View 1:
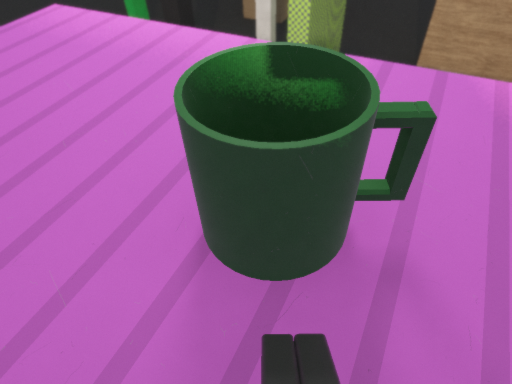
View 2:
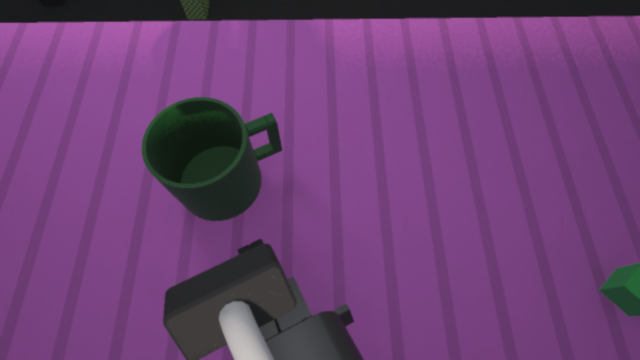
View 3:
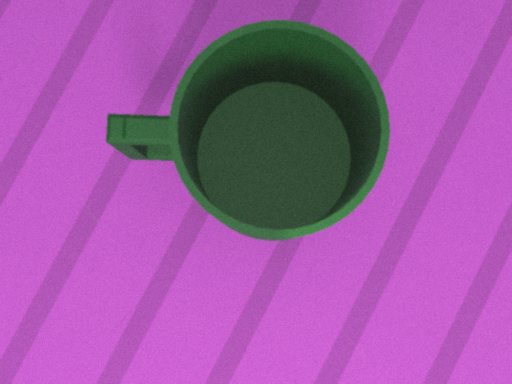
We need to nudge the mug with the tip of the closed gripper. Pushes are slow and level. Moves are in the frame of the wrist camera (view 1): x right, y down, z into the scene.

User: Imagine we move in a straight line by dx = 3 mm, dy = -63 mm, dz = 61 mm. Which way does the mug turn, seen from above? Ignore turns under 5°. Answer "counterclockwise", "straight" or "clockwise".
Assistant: straight

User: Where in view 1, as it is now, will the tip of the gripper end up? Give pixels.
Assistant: (287, 185)

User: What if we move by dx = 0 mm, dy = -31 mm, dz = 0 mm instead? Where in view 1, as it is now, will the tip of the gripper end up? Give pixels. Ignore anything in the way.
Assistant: (293, 270)

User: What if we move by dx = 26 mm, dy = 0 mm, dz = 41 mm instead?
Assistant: (339, 316)

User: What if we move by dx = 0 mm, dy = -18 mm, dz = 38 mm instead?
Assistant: (285, 279)

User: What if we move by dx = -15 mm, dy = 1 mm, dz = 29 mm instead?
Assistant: (253, 327)

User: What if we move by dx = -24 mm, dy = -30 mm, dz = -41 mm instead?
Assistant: (214, 311)

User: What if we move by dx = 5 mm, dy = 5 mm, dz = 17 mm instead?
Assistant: (301, 349)
